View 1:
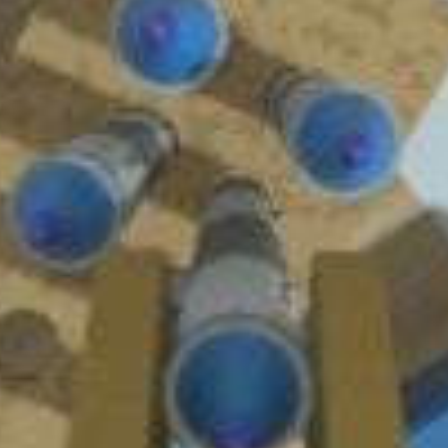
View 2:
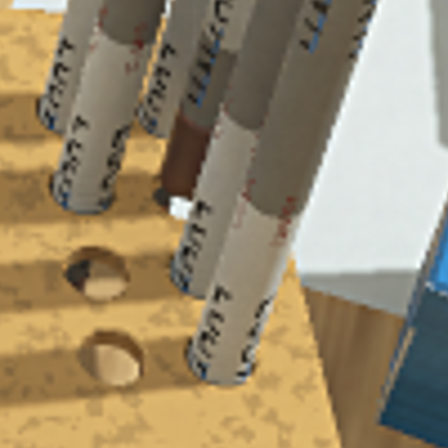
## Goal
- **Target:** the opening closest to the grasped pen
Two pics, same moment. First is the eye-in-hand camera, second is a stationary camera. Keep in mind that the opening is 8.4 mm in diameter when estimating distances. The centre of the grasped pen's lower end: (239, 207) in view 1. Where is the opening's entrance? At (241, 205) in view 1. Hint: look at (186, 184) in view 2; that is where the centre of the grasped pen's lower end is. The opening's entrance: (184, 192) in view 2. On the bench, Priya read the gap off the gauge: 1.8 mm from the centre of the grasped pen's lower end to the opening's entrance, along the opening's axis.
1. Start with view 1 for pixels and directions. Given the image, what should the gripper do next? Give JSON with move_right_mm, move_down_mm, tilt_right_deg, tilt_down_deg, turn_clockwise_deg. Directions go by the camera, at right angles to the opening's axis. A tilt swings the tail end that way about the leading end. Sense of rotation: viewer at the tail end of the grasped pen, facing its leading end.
{"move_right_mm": 0.2, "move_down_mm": 0.0, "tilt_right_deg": 0, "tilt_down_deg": 0, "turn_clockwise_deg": 0}
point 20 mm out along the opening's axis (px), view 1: (241, 220)
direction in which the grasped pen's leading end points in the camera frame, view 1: [-0.06, -0.17, 0.98]
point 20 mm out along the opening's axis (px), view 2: (218, 83)
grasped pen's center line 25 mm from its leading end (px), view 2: (229, 45)
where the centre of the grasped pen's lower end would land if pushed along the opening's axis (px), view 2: (183, 193)
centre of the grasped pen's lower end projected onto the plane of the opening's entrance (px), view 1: (239, 206)
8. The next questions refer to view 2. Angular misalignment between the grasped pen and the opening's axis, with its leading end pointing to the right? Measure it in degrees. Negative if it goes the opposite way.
0
